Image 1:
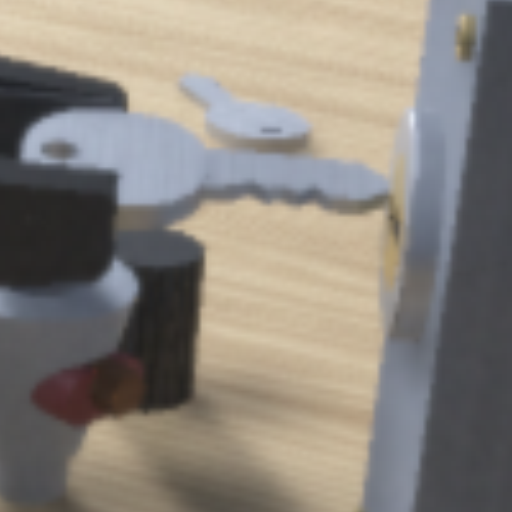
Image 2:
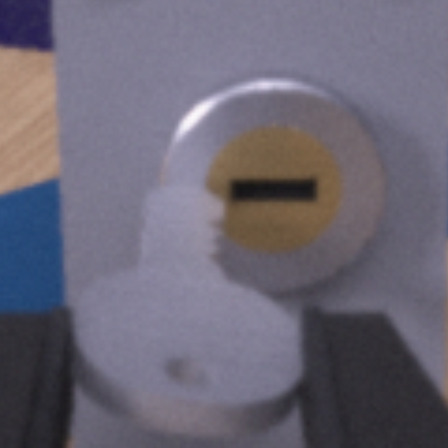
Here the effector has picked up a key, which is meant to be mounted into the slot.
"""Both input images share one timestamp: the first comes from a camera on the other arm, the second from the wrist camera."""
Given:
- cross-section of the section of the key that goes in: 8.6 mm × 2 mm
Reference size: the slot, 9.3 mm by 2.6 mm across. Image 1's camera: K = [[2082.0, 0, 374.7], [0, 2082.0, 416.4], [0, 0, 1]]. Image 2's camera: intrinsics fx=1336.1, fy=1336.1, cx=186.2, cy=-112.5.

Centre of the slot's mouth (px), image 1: (395, 223)
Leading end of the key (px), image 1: (387, 192)
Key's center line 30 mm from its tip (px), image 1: (108, 167)
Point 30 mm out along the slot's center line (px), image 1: (105, 197)
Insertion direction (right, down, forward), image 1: [0.99, 0.08, 0.11]
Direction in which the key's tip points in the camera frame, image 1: [0.99, 0.08, 0.11]
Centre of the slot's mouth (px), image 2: (273, 190)
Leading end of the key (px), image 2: (186, 193)
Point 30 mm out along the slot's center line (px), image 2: (296, 348)
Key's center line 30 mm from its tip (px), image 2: (186, 352)
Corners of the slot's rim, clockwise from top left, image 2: (229, 179), (317, 177), (317, 200), (230, 202)
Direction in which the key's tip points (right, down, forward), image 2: [0.00, -0.22, 0.97]
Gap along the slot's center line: 0.000 m
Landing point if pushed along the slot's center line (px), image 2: (186, 192)
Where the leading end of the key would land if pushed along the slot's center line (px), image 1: (388, 192)
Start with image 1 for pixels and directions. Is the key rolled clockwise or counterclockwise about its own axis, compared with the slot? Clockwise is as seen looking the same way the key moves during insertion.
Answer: Clockwise
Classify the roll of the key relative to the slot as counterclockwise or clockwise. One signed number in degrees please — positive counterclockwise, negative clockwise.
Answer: -10
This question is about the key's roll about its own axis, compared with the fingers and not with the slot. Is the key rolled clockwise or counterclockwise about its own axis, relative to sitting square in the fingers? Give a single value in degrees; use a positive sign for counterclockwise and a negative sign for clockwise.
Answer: -9
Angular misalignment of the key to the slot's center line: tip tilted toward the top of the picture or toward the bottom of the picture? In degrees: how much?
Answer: 0°
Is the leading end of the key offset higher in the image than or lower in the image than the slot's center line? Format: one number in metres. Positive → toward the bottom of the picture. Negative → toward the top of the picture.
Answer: -0.003
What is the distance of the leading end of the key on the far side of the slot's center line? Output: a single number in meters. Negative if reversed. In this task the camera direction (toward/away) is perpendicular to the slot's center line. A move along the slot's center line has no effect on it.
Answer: 0.009
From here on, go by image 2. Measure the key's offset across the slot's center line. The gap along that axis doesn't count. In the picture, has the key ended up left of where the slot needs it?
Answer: Yes
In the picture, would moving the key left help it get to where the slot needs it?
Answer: No
